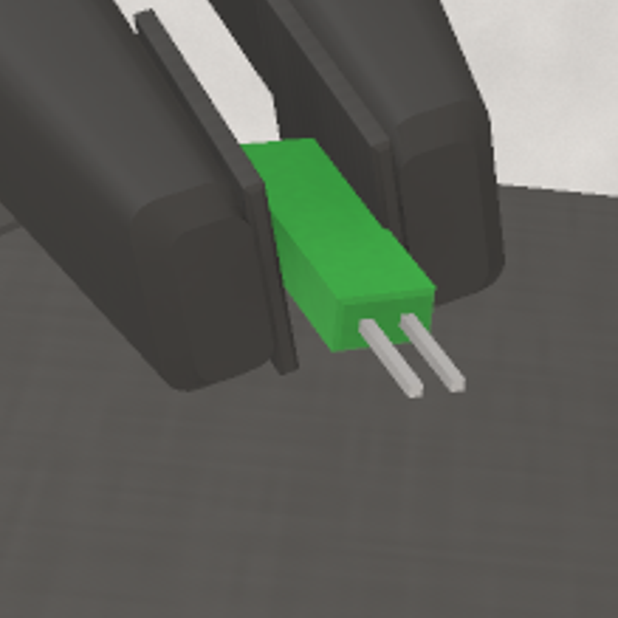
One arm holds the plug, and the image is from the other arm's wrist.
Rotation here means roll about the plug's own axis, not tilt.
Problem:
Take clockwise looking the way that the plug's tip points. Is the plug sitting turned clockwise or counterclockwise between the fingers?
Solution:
Counterclockwise

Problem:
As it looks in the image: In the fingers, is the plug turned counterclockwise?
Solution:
No
